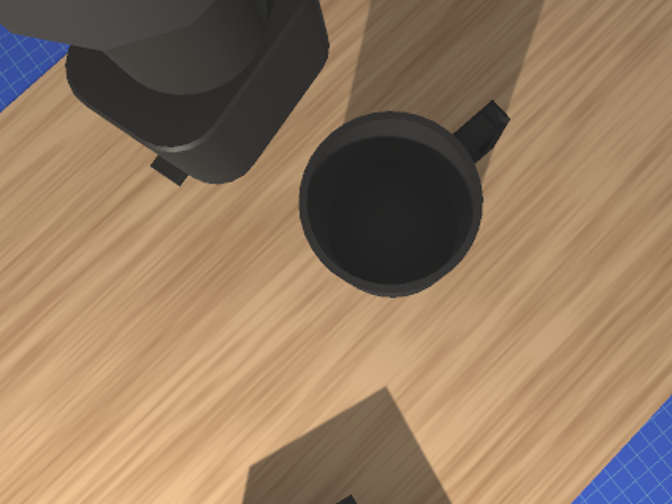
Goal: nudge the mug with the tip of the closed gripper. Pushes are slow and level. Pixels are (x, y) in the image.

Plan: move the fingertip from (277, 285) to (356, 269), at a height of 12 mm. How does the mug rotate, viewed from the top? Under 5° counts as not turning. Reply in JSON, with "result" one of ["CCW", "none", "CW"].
{"result": "CCW"}
